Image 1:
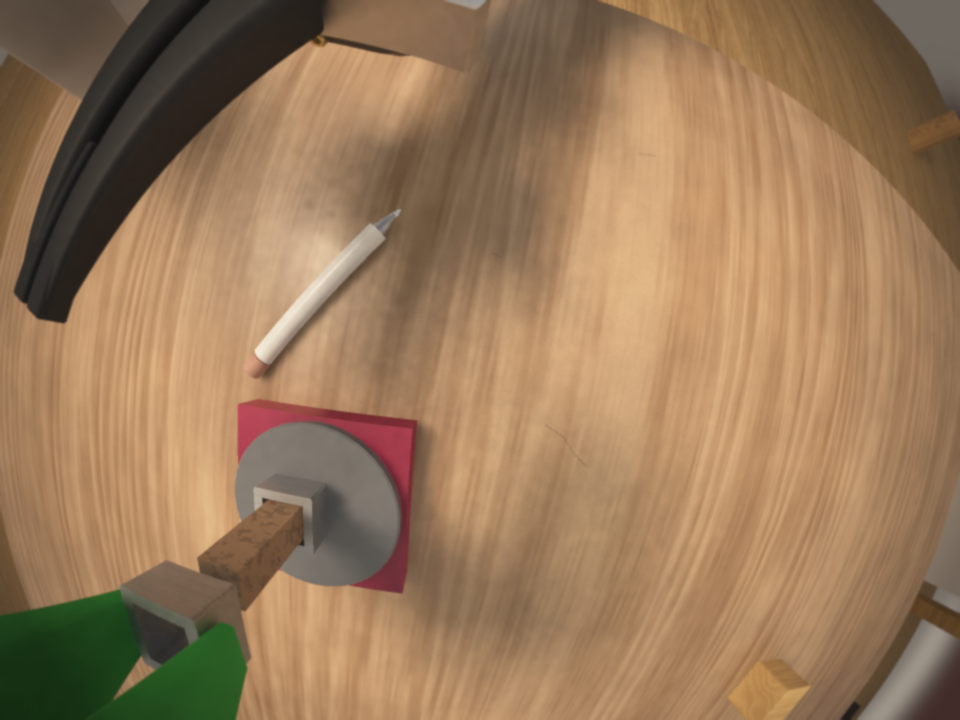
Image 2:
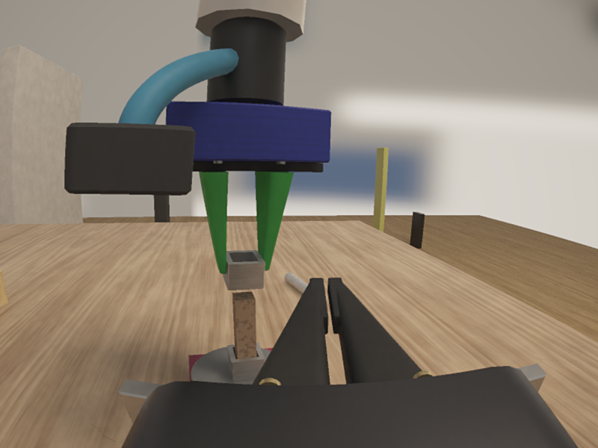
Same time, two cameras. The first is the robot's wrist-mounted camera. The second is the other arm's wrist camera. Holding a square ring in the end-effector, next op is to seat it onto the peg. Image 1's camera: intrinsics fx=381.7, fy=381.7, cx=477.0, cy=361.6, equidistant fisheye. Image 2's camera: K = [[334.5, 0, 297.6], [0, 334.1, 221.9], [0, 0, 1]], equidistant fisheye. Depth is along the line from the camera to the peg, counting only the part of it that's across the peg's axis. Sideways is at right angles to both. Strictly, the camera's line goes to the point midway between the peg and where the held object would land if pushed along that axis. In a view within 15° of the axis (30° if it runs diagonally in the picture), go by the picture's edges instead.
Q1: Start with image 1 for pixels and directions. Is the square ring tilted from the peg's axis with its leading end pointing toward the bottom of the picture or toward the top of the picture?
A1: down
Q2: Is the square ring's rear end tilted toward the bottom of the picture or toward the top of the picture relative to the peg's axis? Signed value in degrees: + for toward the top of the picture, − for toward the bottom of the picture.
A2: +4.9
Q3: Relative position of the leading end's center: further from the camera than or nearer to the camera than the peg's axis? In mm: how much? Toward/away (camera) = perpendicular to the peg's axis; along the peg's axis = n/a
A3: further, 2 mm
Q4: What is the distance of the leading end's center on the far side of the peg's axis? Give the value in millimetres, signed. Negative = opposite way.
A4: +2
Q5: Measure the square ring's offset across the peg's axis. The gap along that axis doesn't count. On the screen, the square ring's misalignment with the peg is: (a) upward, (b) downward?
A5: (b) downward
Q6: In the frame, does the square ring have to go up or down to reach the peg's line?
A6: It has to go up in the frame.
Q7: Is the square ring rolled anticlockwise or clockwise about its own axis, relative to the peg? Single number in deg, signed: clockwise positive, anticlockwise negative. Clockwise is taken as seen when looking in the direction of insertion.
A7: -2.8
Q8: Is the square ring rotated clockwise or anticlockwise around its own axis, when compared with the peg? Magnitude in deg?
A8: anticlockwise, 2.8 degrees
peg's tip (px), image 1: (220, 585)
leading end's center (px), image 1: (206, 610)
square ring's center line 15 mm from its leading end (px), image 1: (170, 641)
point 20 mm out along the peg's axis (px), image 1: (178, 629)
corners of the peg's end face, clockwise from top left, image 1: (196, 557), (238, 571), (245, 611), (205, 597)
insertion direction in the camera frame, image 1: [-0.06, -0.02, 1.00]
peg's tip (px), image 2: (243, 295)
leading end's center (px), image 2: (242, 281)
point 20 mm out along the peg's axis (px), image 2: (243, 265)
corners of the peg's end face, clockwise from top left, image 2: (232, 292), (251, 291), (255, 299), (234, 300)
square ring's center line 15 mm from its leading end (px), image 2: (243, 259)
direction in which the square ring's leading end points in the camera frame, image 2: [-0.09, 0.96, 0.26]
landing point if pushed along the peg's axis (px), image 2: (242, 294)
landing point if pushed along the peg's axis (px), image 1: (222, 593)
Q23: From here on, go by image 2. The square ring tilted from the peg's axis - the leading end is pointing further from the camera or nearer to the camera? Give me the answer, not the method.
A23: further
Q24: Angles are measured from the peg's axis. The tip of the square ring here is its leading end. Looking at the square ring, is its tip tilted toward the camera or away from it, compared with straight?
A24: away
